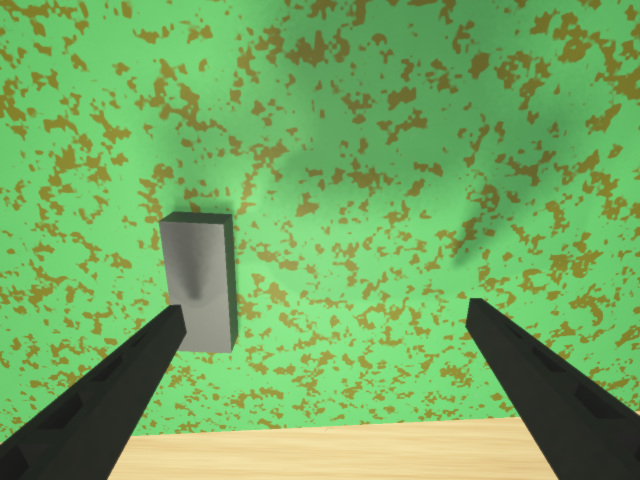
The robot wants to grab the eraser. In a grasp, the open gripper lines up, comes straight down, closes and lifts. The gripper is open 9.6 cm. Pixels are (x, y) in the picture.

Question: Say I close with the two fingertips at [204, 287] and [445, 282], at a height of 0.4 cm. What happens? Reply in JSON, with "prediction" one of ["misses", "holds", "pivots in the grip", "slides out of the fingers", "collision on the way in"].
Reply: {"prediction": "collision on the way in"}
